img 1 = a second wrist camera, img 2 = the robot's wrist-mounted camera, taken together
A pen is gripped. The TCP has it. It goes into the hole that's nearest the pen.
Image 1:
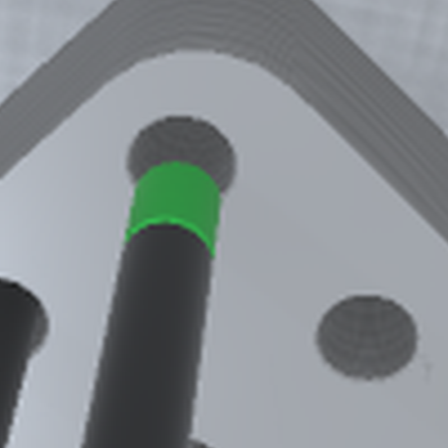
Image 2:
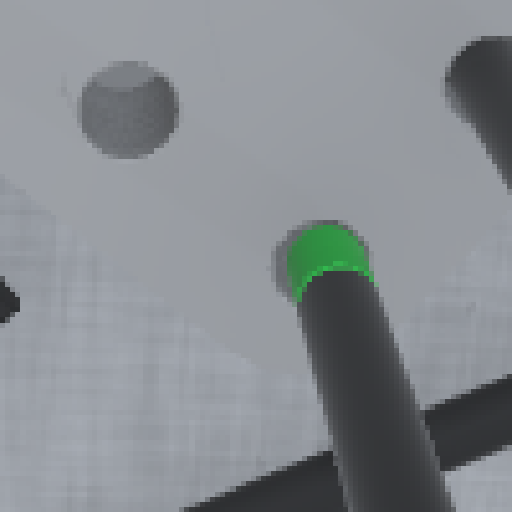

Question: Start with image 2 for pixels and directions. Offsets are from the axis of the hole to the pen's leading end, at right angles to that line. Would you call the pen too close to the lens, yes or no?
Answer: Yes
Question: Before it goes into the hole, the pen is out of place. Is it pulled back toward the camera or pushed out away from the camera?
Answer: Pulled back
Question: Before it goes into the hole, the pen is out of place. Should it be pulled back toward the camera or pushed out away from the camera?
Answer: Pushed out
